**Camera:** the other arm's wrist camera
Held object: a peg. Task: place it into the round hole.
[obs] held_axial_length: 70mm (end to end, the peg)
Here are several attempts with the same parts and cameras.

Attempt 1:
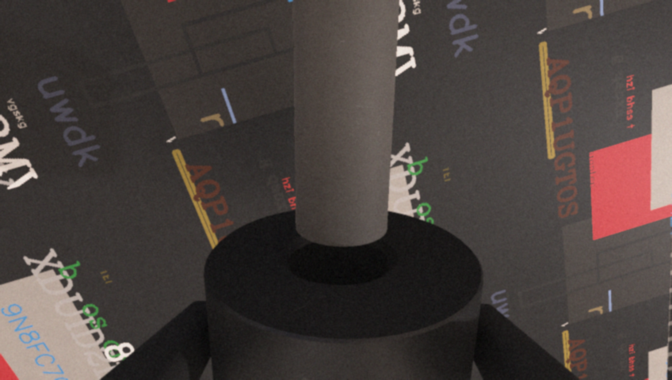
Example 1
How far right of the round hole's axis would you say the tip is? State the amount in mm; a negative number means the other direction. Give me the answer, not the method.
0.5
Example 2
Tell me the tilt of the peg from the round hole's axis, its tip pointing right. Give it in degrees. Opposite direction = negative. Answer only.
0
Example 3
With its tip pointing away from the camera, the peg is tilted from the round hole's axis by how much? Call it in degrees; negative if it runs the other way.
0
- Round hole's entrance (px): [338, 254]
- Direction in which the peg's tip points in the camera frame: [-0.02, 0.94, 0.34]

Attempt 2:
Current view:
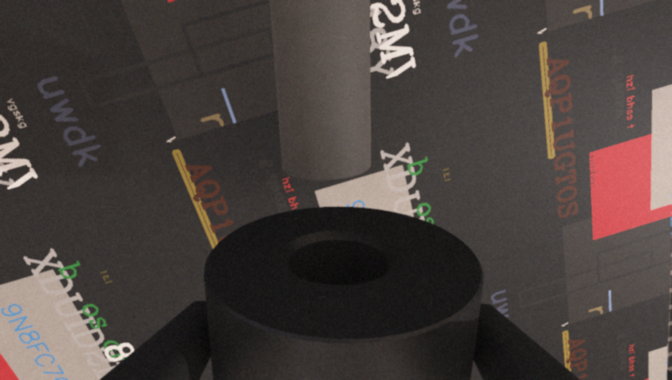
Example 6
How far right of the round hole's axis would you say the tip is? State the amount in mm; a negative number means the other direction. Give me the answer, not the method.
-3.4
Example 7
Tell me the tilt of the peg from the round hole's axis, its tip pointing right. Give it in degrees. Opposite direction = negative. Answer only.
3
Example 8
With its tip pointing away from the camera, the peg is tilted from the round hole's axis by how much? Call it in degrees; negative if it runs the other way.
1
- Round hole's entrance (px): [338, 254]
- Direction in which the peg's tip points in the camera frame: [0.03, 0.93, 0.36]

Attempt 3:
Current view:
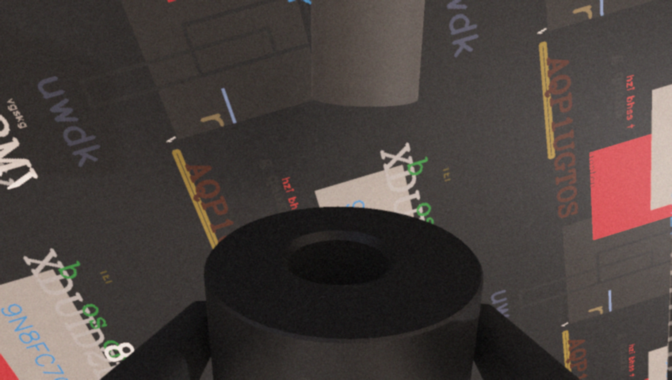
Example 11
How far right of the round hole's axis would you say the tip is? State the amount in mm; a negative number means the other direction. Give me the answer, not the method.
5.2
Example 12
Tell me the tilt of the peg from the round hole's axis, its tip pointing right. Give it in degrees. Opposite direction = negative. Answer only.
0
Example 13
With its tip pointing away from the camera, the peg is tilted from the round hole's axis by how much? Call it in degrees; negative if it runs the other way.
0
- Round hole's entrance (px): [338, 254]
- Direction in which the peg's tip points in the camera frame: [-0.01, 0.94, 0.34]

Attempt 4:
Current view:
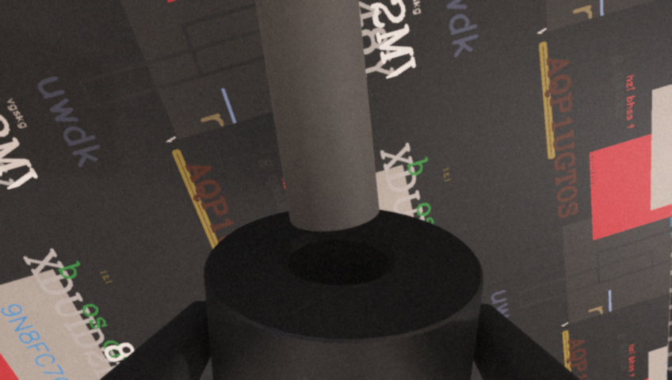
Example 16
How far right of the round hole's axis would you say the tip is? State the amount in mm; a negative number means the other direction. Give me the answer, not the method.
-1.2
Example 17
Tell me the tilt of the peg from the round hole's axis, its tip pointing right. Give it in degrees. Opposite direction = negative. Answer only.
8
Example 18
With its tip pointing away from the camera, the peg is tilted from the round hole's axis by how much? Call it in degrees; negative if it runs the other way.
-2
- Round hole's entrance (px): [338, 254]
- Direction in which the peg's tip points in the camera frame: [0.12, 0.94, 0.31]

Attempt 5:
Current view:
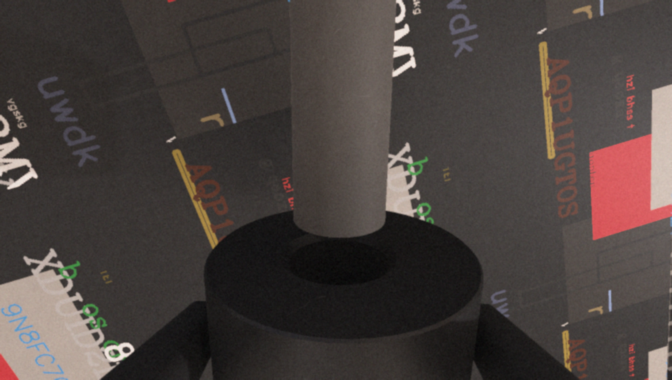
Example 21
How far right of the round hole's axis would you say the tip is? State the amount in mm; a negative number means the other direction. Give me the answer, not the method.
0.0
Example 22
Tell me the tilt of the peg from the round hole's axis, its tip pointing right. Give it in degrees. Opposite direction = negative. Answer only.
0
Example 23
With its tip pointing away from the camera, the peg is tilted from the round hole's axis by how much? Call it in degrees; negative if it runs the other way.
0
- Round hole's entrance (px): [338, 254]
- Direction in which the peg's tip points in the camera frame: [-0.01, 0.94, 0.34]

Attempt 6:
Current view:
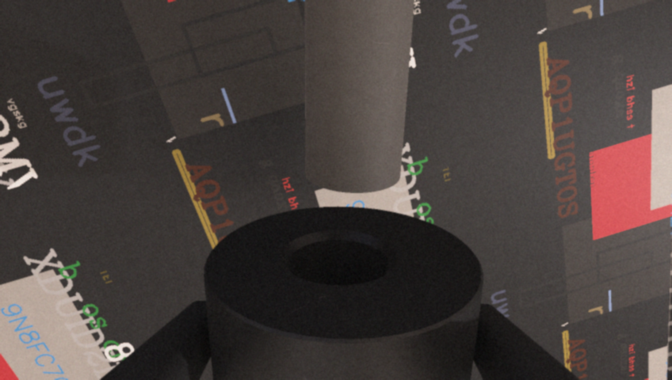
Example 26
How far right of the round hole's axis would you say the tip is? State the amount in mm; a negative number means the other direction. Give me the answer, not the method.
3.1
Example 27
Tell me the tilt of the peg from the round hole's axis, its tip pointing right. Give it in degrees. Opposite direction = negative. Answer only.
-1
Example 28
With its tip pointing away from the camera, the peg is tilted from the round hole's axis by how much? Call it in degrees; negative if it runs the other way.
5
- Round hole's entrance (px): [338, 254]
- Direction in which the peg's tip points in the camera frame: [-0.02, 0.91, 0.41]

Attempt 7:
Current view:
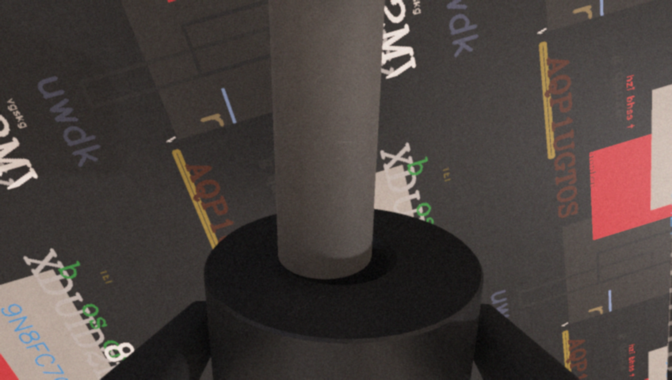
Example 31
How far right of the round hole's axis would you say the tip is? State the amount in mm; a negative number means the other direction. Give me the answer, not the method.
-3.5
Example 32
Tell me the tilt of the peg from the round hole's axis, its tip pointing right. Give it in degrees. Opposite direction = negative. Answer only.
0
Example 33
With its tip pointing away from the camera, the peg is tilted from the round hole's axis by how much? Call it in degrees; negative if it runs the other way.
4
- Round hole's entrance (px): [338, 254]
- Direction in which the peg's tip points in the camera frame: [-0.02, 0.91, 0.41]

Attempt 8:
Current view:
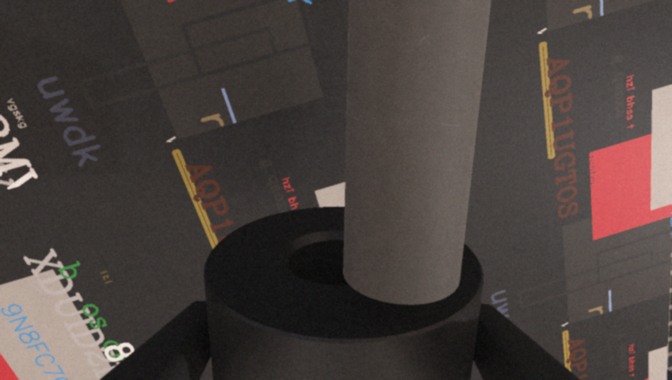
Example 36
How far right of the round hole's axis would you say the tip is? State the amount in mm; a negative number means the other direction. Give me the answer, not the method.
14.0
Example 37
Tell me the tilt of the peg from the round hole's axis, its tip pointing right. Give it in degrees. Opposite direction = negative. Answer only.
0
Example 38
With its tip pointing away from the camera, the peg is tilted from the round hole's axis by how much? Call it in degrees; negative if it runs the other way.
0
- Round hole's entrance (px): [338, 254]
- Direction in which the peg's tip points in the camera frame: [-0.01, 0.94, 0.34]
